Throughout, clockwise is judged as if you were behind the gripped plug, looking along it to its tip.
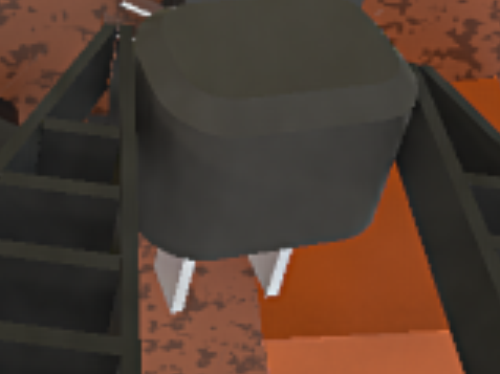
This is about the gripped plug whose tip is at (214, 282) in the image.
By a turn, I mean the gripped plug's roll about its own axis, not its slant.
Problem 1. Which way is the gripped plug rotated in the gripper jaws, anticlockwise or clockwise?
anticlockwise

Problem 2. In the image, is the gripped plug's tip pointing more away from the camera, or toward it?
away
